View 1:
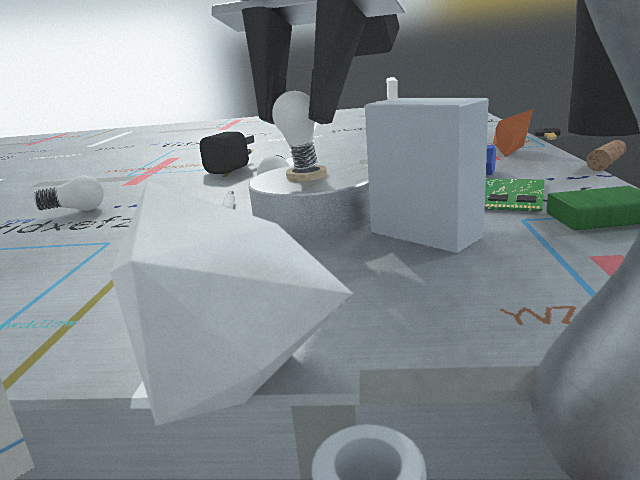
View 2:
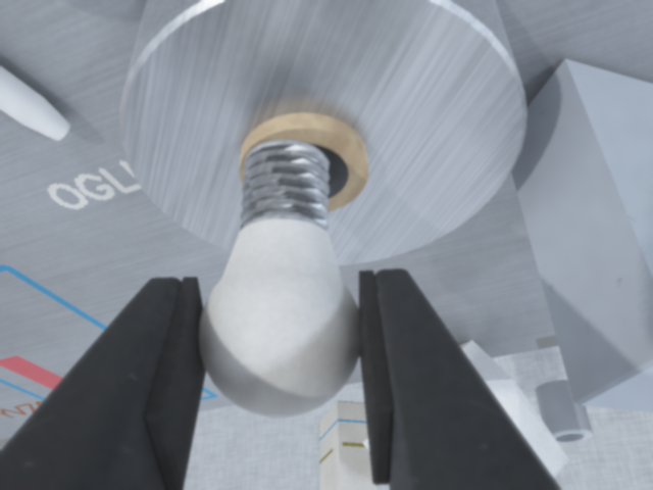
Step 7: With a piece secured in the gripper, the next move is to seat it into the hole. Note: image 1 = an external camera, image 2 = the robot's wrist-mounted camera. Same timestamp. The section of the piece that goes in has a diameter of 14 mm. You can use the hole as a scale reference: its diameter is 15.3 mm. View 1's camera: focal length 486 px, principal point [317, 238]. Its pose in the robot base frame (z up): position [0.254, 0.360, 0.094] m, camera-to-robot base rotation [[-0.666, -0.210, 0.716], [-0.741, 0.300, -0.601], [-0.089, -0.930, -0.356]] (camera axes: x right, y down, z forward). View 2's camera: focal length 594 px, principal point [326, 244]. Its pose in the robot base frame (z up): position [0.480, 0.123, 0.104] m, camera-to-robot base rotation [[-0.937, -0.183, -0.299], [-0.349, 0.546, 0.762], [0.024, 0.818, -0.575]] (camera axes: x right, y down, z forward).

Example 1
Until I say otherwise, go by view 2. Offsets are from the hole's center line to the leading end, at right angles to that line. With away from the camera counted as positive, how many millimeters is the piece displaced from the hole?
-5 mm
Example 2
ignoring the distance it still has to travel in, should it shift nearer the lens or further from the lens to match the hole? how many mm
further from the lens, 5 mm
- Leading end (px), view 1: [305, 165]
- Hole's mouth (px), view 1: [306, 169]
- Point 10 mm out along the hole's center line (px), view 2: [304, 222]
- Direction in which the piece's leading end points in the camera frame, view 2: [0.00, -0.91, 0.41]
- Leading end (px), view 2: [286, 161]
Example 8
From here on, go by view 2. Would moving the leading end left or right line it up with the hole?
Right
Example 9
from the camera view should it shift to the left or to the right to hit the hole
to the right
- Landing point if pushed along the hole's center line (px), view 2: [286, 155]
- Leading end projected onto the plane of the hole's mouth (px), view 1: [306, 167]
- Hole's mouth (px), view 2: [304, 175]
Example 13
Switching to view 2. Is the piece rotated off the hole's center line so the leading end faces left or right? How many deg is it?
Right, 0.8 degrees
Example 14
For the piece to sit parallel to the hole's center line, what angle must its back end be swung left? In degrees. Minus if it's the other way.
-0.8
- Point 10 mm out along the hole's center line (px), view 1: [304, 151]
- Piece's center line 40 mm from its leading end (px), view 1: [289, 92]
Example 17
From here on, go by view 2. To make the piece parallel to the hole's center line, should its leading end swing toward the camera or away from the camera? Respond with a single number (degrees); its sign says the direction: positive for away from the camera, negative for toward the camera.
10.7
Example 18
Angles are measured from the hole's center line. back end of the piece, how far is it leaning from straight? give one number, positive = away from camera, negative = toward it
+10.7°
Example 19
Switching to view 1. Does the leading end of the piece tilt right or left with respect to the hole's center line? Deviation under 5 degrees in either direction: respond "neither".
Right
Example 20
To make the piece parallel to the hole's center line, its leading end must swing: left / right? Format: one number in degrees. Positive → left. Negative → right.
6.5
